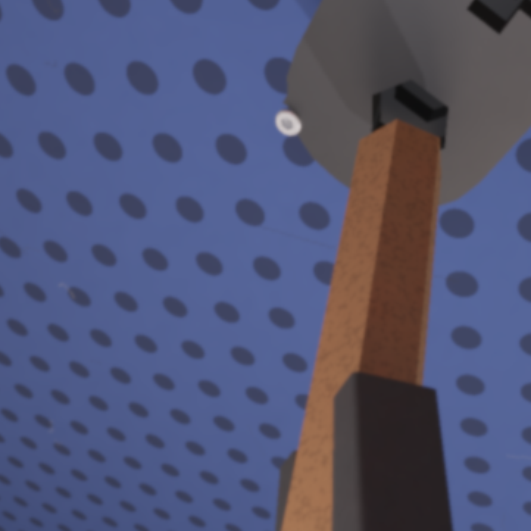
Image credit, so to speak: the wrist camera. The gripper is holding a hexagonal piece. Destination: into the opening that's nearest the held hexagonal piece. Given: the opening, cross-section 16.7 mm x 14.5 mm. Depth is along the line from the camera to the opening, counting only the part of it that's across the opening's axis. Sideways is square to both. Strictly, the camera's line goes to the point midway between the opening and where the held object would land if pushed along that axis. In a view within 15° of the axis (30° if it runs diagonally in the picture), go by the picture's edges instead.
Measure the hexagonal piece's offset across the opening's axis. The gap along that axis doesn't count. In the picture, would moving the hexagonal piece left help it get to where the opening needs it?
Yes

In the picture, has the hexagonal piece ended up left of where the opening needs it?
No

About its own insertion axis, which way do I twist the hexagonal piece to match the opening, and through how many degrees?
Clockwise, through 6 degrees.

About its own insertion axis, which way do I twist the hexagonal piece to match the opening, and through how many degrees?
Clockwise, through 6 degrees.

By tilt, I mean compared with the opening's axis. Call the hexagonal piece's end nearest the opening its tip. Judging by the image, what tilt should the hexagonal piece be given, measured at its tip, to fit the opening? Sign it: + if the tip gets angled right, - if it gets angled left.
13°

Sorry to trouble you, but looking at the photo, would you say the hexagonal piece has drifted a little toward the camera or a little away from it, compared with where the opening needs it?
away

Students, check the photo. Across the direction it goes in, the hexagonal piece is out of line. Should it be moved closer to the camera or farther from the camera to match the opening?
Closer

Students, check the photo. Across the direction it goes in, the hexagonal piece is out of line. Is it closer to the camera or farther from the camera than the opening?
Farther
